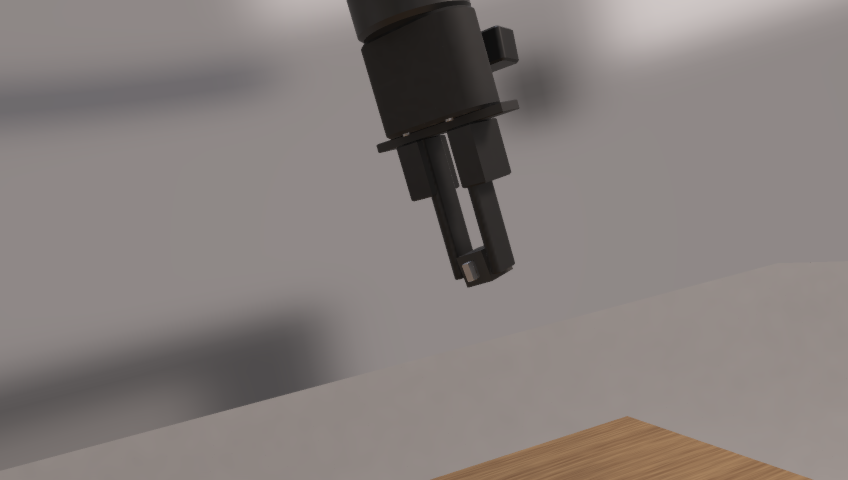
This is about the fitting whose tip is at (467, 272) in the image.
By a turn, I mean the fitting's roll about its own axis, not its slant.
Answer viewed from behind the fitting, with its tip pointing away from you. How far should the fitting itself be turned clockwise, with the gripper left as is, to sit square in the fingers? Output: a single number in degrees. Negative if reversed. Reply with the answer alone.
-6
